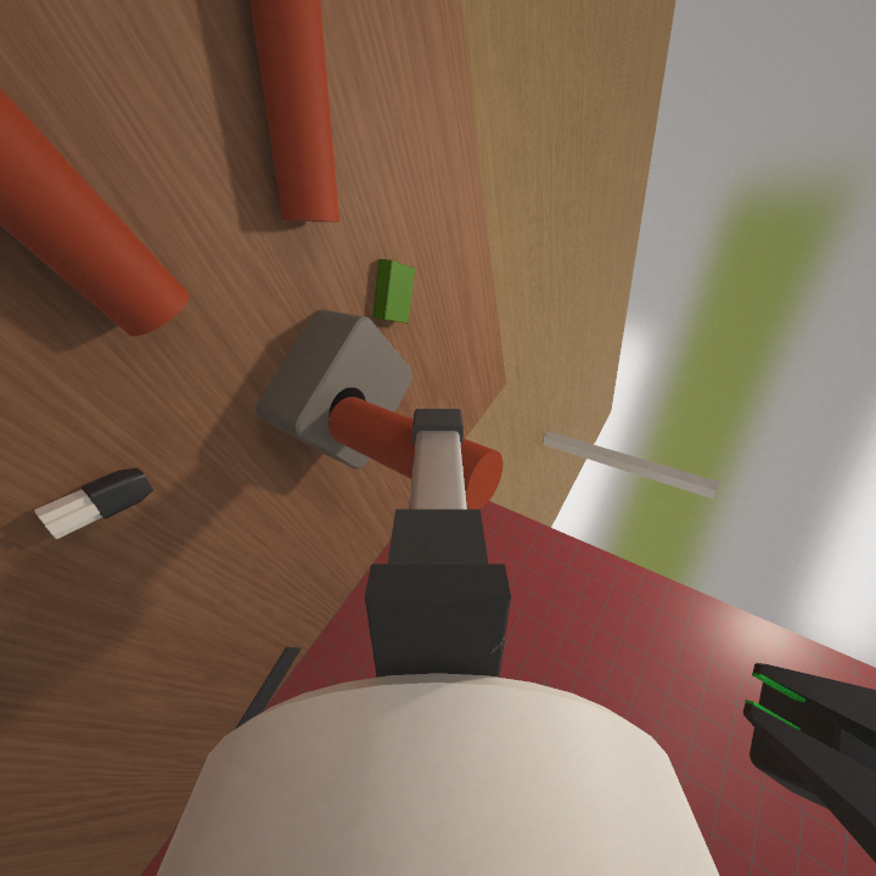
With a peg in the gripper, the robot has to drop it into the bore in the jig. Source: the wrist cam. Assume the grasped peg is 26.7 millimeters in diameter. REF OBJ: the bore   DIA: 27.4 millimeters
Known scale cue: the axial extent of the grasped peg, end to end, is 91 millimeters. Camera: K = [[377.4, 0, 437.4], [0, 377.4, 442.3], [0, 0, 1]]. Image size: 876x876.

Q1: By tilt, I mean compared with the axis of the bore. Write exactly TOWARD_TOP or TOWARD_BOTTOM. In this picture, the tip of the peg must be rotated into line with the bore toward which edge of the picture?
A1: TOWARD_BOTTOM
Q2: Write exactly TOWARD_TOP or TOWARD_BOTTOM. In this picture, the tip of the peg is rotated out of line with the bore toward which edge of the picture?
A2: TOWARD_TOP
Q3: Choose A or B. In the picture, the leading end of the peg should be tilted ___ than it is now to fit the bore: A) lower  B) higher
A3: A
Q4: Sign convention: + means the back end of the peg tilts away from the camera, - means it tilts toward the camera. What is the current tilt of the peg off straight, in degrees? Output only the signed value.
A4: -4
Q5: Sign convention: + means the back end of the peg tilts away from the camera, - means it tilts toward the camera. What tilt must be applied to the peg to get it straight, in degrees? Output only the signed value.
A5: +4
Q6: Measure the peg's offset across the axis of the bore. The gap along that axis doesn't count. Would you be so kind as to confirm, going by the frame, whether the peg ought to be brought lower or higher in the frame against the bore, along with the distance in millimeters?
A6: Higher, 4.6 mm
